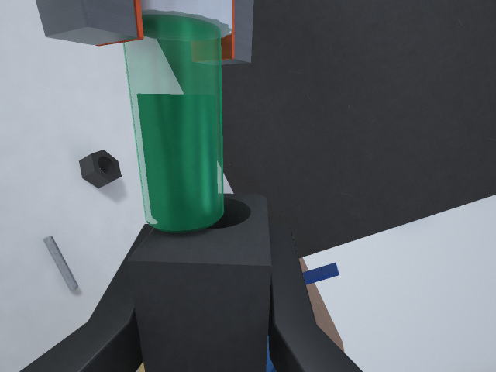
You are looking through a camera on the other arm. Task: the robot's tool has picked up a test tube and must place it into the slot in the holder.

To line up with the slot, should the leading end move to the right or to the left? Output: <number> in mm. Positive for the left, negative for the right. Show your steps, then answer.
Leading end at [185, 216], slot at [214, 211]
Gap along the axis ≈ 0.9 mm
Pushed straight in, it lands at [186, 219]
Its miss has a component of 28.4 px to the left
Scale that way ≈ 4.07 px/mm
Offset = 28.4 / 4.07 = 7.0 mm
So: -7.0
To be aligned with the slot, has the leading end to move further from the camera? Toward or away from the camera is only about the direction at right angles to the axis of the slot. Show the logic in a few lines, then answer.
Leading end at [185, 216], slot at [214, 211]
Gap along the axis ≈ 0.9 mm
Pushed straight in, it lands at [186, 219]
Its miss has a component of 6.3 px nearer to the camera
Scale that way ≈ 1.72 px/mm
Offset = 6.3 / 1.72 = 3.7 mm
So: Yes
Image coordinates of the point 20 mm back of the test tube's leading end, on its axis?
[180, 131]
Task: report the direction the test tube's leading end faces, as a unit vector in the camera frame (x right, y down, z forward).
[-0.01, 0.95, 0.33]
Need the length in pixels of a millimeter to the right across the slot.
3.9
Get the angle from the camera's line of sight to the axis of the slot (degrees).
65°
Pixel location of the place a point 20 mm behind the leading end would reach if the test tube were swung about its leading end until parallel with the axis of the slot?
[180, 131]
